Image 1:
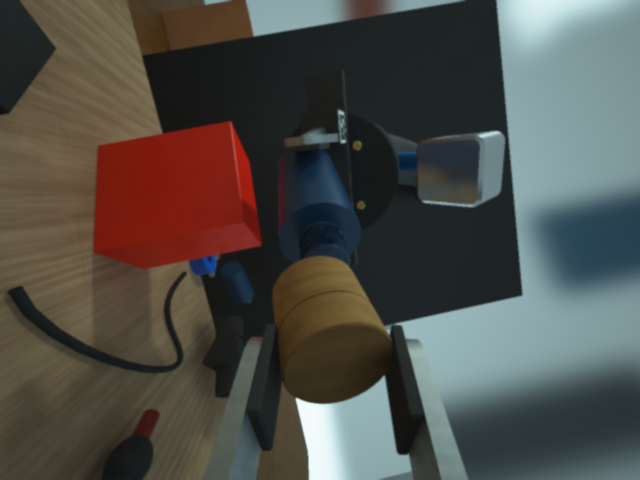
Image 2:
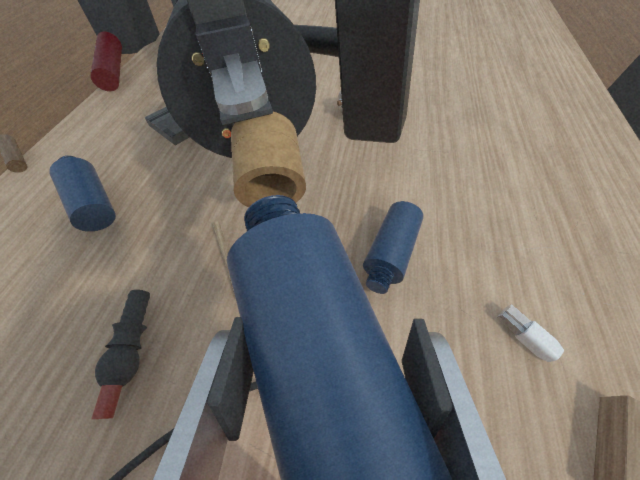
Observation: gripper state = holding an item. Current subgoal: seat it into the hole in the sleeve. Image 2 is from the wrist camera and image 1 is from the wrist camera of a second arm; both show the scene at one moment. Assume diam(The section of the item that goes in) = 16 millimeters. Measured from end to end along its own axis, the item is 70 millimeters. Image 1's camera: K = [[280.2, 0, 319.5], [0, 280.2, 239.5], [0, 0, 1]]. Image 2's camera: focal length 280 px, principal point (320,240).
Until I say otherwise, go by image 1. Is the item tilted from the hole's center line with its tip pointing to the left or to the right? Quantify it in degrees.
8 degrees left

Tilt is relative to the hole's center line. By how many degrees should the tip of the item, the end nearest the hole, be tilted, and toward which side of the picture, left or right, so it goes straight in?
8° to the right

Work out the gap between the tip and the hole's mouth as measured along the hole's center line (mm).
12.6

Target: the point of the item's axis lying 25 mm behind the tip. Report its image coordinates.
(316,218)

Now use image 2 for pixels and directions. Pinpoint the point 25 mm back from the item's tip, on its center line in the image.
(298,290)

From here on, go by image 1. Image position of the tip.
(326,264)

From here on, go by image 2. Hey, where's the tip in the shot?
(270,213)

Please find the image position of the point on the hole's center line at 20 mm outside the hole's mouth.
(277,245)

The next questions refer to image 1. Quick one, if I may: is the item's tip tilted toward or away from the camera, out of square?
Away

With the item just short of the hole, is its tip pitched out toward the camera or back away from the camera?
Back away from the camera

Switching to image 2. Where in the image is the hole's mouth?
(270,190)

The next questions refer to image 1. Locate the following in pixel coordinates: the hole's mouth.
(315,292)

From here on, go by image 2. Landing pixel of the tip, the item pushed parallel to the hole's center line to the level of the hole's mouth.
(266,178)

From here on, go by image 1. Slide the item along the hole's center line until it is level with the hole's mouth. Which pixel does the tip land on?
(337,288)

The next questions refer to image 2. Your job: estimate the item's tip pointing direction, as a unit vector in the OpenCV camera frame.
[-0.35, -0.79, 0.50]

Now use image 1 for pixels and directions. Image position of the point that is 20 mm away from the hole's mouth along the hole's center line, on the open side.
(302,255)

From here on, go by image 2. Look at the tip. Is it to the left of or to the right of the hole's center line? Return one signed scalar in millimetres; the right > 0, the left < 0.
-0.9

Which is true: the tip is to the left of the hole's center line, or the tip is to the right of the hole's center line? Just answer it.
Left
